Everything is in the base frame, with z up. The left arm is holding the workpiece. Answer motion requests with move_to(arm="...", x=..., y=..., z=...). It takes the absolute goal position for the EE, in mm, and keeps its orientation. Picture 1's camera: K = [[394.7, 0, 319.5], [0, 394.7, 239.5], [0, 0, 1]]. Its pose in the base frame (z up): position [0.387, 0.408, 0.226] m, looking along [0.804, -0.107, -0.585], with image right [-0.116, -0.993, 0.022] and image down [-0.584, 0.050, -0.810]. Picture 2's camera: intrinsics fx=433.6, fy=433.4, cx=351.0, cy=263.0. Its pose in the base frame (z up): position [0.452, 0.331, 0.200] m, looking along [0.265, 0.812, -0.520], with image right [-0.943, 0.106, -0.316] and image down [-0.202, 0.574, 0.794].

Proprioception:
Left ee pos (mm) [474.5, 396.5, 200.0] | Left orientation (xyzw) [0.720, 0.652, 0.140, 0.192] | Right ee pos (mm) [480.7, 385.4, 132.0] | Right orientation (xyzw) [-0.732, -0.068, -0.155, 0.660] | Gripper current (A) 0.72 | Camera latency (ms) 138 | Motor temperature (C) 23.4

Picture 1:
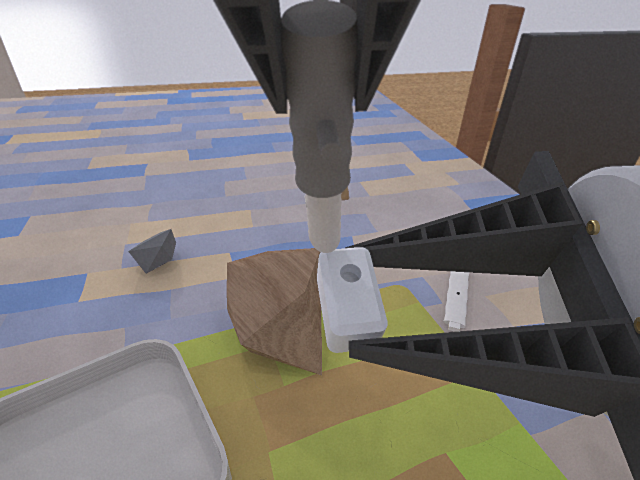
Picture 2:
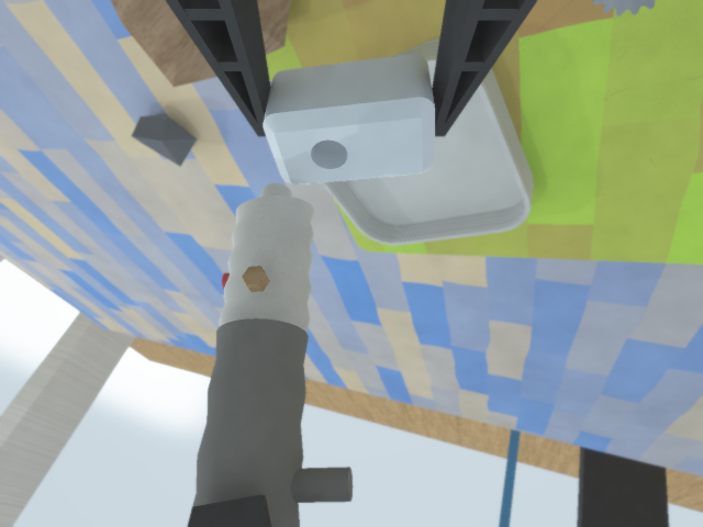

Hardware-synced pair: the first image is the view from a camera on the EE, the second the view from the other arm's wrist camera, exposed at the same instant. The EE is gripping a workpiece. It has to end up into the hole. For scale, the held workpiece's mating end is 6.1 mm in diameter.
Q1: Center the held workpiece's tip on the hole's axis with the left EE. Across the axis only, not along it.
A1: move_to(arm="left", x=463.4, y=389.2, z=196.5)
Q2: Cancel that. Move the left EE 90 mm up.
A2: move_to(arm="left", x=474.5, y=396.5, z=290.0)
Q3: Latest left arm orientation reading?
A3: [0.720, 0.652, 0.140, 0.192]
